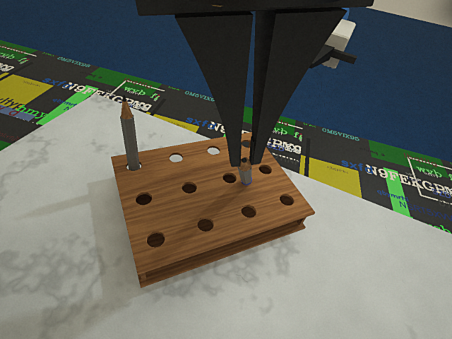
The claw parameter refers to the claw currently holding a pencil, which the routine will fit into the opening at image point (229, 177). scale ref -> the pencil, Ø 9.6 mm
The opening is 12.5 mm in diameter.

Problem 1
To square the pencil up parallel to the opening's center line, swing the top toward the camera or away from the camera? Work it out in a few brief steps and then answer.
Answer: If it were straight, the pencil would be seen about 43° from end-on
It's seen about 7° from end-on
Its top leans 43 - 7 = 36° toward the camera, so its bottom points away from the camera
So: away

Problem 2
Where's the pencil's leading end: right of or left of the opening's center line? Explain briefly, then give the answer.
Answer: Bottom at [246, 180], opening at [229, 177]
Gap along the axis ≈ 2.4 mm
Pushed straight in, it lands at [246, 181]
Its miss has a component of 17.0 px right
Scale that way ≈ 1.12 px/mm
Offset = 17.0 / 1.12 = 15.2 mm
So: right

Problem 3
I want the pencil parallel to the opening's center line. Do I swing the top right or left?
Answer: right
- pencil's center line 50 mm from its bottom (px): [245, 171]
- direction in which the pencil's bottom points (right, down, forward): [0.09, 0.17, 0.98]
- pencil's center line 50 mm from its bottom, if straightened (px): [259, 136]
